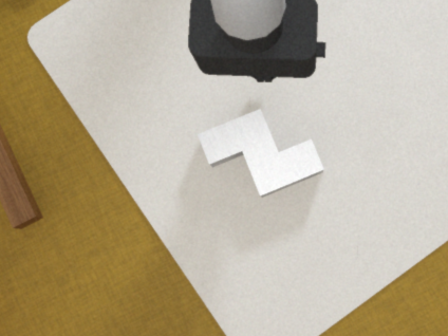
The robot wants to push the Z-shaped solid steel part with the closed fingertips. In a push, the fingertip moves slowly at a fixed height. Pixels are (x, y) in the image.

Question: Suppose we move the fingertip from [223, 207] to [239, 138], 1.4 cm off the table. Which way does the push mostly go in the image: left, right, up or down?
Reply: up

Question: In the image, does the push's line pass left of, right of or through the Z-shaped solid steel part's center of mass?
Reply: Left of it

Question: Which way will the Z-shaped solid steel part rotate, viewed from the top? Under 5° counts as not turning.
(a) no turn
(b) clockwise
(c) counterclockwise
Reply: b
